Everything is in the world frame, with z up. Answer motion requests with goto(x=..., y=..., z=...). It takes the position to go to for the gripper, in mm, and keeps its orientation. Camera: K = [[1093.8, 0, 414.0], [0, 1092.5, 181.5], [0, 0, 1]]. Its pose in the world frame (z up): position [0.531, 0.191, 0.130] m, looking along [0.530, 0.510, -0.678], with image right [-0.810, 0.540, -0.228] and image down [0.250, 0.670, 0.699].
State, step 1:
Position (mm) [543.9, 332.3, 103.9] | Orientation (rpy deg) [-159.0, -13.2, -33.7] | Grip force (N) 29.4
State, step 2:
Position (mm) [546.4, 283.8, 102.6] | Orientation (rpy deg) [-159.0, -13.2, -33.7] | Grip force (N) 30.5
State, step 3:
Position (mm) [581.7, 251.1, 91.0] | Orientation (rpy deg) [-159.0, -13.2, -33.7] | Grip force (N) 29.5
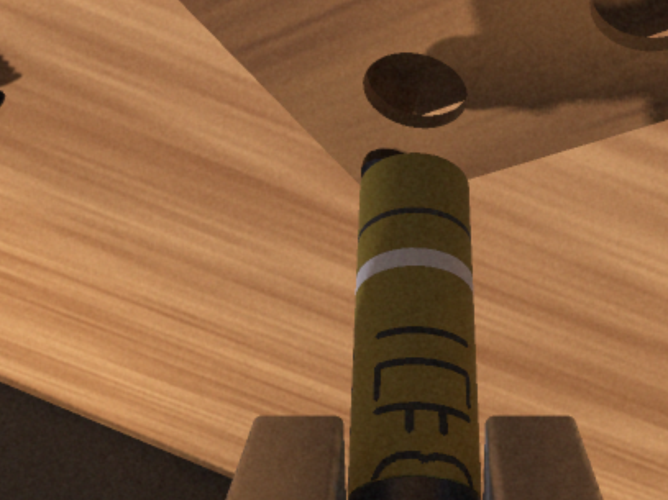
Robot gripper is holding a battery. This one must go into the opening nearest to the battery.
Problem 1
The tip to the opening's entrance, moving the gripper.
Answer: goto(x=584.9, y=250.0, z=76.7)
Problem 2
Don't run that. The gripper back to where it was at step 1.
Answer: goto(x=543.9, y=332.3, z=103.9)
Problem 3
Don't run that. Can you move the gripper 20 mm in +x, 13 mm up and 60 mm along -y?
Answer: goto(x=601.7, y=191.1, z=104.0)
